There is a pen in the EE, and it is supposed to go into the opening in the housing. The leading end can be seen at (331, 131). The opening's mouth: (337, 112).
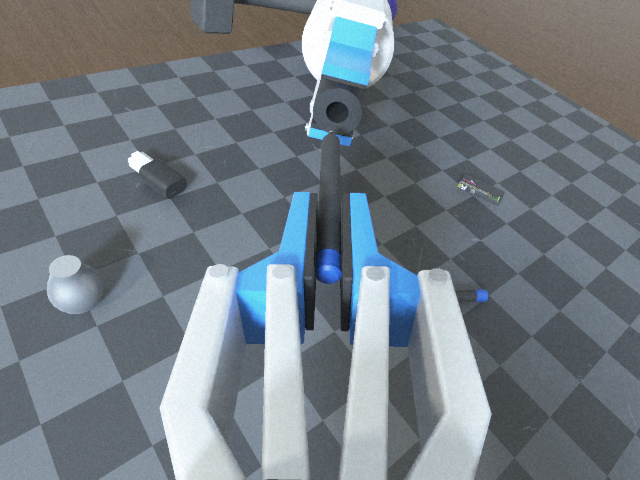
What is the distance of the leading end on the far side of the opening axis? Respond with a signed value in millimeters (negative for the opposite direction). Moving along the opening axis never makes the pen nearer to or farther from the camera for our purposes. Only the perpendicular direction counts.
-0.7

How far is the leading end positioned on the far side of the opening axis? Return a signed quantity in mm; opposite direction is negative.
-0.7

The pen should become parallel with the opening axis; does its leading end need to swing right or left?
Right
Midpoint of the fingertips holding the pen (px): (329, 220)
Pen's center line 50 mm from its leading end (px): (329, 199)
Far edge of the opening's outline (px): (335, 122)
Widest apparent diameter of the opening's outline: 23 px
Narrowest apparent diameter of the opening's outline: 21 px
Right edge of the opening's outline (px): (348, 114)
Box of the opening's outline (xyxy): [326, 101, 348, 122]
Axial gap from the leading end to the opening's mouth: 21.0 mm
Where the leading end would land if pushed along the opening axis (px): (334, 110)
